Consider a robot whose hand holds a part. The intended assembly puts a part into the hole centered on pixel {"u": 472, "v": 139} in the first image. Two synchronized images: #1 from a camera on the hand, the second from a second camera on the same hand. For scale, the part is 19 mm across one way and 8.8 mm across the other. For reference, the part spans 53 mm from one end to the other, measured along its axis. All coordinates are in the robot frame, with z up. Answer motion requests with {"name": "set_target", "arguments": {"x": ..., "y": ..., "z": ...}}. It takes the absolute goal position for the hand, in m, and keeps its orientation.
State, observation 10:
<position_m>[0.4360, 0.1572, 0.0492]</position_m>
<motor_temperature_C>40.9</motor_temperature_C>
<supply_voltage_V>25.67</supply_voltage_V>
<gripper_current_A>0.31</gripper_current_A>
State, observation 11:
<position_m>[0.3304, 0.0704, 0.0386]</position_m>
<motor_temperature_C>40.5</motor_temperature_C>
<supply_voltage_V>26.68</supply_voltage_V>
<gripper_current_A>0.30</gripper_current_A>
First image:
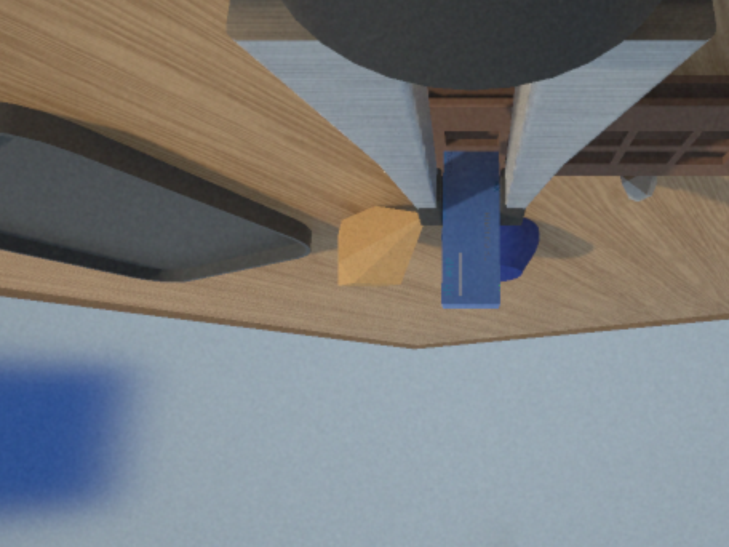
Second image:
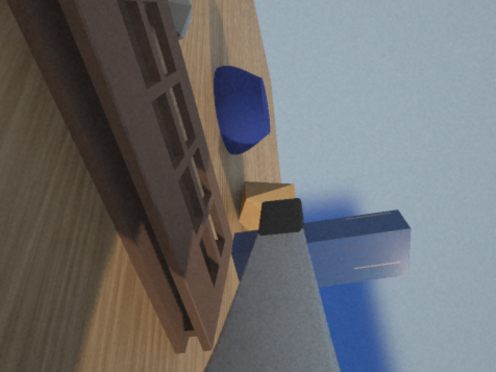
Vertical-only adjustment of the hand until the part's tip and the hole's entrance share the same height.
{"name": "set_target", "arguments": {"x": 0.3304, "y": 0.0704, "z": 0.0281}}
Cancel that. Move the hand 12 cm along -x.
{"name": "set_target", "arguments": {"x": 0.2104, "y": 0.0704, "z": 0.0386}}
